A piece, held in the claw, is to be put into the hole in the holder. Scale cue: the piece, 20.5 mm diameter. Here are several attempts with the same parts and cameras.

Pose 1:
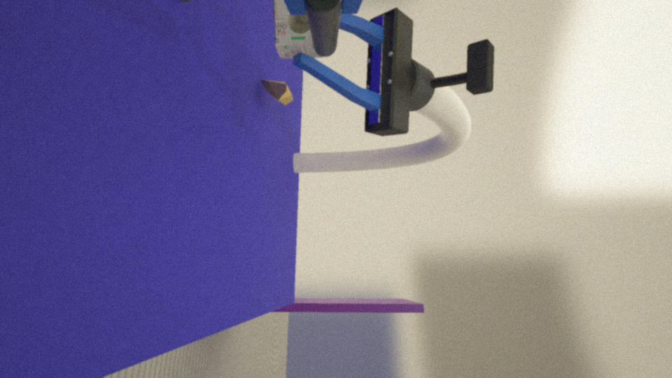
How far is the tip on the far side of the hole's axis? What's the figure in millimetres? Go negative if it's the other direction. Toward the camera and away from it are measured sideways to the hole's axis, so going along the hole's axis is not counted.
-26
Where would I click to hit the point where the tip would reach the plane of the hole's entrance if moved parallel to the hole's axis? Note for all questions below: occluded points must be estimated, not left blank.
[325, 48]
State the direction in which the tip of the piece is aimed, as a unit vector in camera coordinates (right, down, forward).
[-0.02, -0.21, 0.98]

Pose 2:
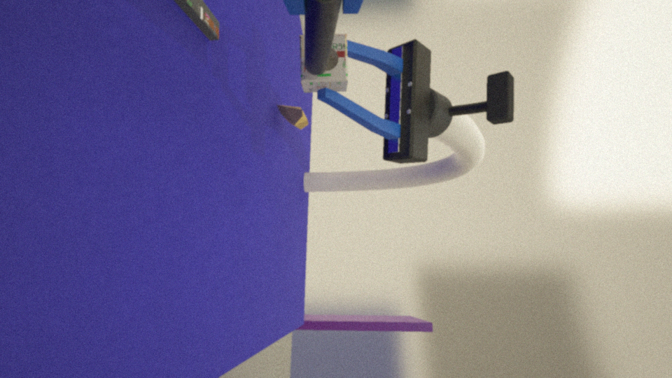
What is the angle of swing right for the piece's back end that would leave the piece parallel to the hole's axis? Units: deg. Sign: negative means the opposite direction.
-5
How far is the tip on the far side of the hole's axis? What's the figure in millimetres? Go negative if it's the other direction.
-7
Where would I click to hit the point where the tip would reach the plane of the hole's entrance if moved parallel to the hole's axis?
[316, 67]
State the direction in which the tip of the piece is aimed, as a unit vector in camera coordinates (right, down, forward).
[-0.10, -0.03, 0.99]

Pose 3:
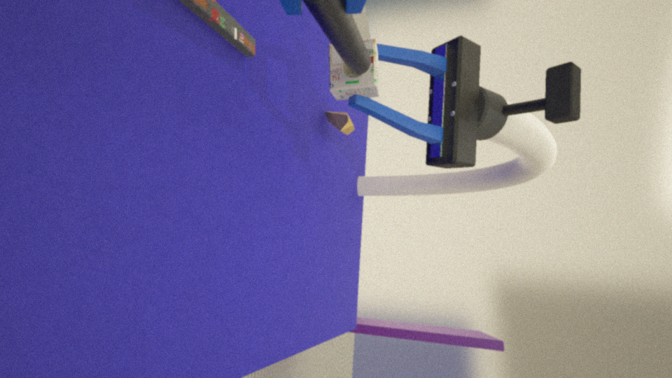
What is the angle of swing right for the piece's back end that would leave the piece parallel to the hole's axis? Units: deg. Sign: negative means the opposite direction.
4
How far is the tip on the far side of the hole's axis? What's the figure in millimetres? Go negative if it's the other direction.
-4
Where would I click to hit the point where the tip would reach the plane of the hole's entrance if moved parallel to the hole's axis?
[360, 67]
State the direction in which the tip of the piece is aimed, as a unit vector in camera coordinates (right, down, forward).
[0.28, -0.02, 0.96]
